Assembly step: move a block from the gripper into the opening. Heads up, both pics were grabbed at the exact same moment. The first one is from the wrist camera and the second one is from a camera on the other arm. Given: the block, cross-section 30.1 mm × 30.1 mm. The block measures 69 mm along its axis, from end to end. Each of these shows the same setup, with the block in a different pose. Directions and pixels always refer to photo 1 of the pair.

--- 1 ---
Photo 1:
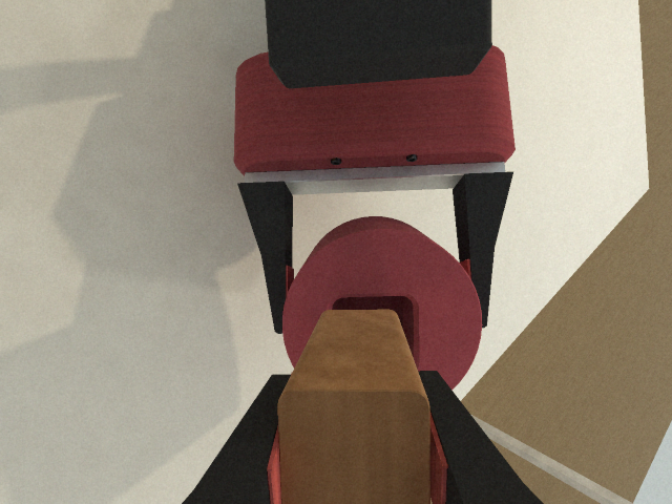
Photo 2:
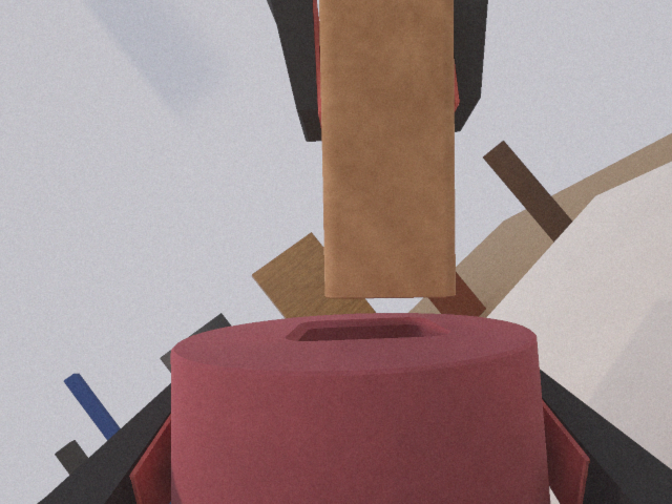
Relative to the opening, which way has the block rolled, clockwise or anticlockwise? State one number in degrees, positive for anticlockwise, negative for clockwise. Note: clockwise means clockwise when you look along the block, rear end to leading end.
-1
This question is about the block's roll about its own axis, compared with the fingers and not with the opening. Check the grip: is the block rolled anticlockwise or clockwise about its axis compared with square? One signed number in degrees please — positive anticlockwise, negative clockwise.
-1
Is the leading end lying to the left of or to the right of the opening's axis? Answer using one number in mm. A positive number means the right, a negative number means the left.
-6
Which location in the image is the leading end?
(359, 347)
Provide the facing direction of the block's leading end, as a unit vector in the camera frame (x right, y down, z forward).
[0.06, -0.07, 1.00]

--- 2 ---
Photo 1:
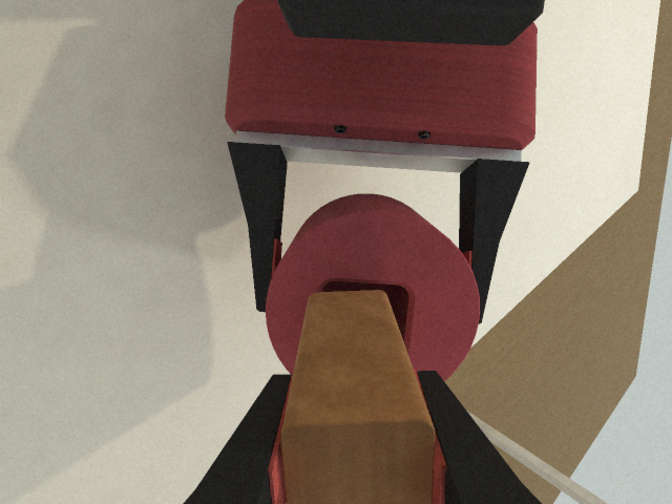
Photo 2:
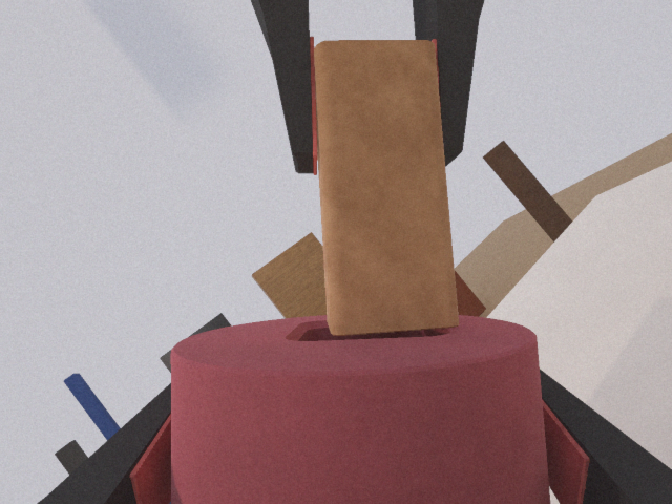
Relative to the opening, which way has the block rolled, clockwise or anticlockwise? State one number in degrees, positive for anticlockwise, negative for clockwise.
6
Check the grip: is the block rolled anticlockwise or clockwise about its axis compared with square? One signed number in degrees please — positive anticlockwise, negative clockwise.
0
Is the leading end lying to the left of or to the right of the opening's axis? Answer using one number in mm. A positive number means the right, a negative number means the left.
-6
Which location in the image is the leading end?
(348, 327)
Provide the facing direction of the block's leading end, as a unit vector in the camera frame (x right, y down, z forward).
[-0.02, -0.26, 0.97]
